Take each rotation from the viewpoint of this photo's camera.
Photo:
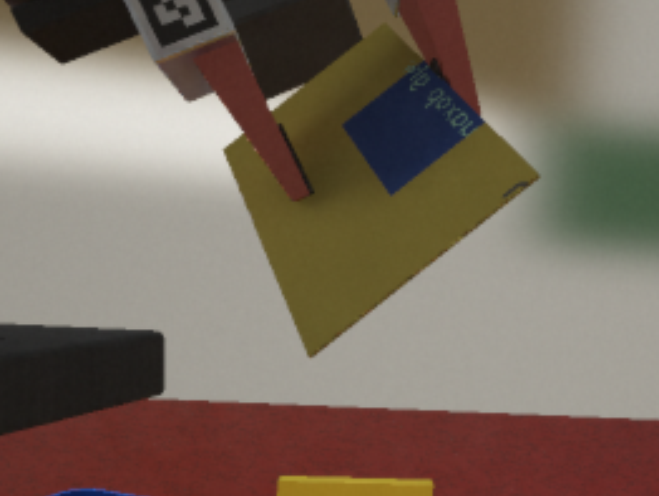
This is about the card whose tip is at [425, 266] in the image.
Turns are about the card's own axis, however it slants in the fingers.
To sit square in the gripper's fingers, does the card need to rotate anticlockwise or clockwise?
clockwise
